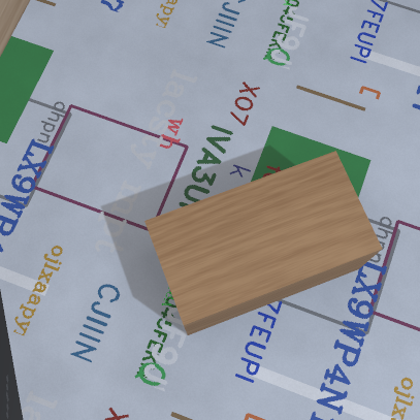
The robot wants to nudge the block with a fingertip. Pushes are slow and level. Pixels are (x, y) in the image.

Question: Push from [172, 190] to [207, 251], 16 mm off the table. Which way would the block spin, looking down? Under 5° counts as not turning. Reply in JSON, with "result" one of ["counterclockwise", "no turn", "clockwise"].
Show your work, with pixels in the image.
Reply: In the image, it goes mostly down.
The center of mass is at [259, 246].
The push's line passes left of the center of mass.
Pushing down, left of the center of mass, turns it counterclockwise.
Answer: {"result": "counterclockwise"}
